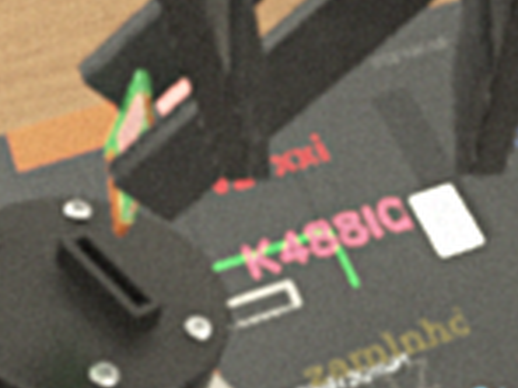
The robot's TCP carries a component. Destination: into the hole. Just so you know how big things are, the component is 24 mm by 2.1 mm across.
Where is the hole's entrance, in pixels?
[111, 270]
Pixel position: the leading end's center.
[113, 190]
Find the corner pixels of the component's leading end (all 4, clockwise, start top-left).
[104, 145], [112, 146], [123, 236], [115, 236]
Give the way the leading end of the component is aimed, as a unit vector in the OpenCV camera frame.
[-0.36, 0.46, 0.81]
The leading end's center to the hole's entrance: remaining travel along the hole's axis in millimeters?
19.7 mm
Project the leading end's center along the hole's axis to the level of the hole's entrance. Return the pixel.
[99, 251]
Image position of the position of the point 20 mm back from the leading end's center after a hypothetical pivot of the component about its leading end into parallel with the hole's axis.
[130, 121]
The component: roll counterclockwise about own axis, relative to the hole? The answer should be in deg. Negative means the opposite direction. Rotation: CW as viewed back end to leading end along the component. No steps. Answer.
-27
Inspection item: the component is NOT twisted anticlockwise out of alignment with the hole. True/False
True
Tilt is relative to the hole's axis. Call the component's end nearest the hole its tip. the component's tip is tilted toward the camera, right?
no
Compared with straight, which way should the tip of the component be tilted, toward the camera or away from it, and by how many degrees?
Toward the camera, 21°
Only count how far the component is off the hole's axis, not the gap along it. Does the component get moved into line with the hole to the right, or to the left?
right
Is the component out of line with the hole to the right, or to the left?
left
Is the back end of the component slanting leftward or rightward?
It slants rightward.
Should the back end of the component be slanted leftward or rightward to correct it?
It should be slanted leftward.
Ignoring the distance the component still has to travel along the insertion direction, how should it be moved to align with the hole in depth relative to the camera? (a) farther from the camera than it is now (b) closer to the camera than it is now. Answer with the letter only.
b
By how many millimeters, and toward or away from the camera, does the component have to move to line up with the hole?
5.7 mm toward the camera.
